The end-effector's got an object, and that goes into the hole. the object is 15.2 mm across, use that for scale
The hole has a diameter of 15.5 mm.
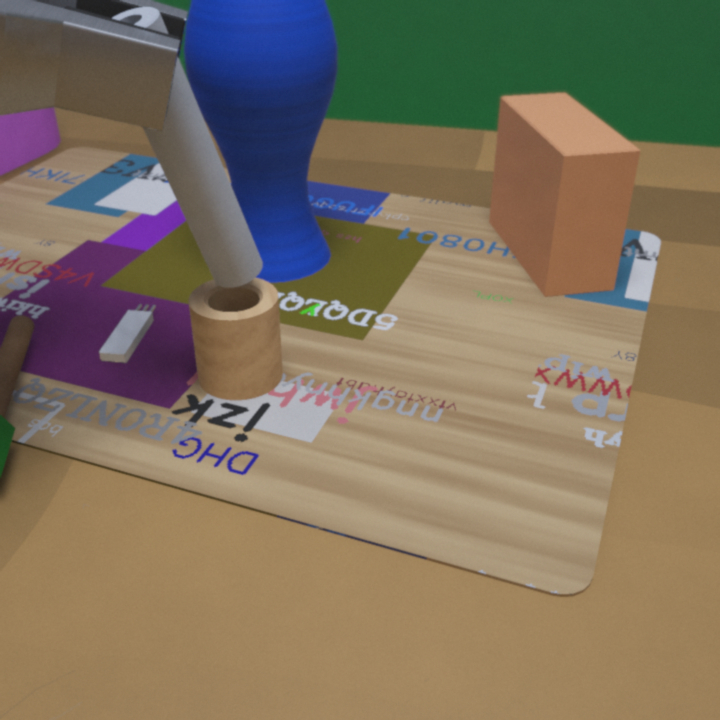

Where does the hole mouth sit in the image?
(233, 297)

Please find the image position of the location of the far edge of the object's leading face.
(235, 256)

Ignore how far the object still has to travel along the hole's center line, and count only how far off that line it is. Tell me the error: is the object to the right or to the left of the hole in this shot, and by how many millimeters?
To the right, 2 millimeters

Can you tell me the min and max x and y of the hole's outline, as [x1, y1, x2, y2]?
[207, 284, 259, 310]

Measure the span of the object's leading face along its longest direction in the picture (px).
51 px

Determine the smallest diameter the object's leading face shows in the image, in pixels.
29 px

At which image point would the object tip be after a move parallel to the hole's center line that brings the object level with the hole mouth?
(240, 291)

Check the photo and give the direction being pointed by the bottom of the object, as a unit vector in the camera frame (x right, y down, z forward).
[0.24, 0.69, 0.68]

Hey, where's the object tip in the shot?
(238, 270)

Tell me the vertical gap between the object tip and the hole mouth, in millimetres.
7 mm

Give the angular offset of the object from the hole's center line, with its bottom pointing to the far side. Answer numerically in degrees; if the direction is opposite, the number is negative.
8

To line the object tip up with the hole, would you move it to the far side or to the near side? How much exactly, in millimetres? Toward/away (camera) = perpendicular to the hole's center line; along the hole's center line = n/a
Near side, 3 mm

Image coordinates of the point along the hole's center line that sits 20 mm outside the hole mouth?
(227, 236)

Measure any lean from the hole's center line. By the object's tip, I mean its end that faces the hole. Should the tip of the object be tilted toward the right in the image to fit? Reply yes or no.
no

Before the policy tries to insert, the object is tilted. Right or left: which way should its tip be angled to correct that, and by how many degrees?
Left, 15 degrees

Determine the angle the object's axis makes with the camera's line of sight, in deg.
55 degrees
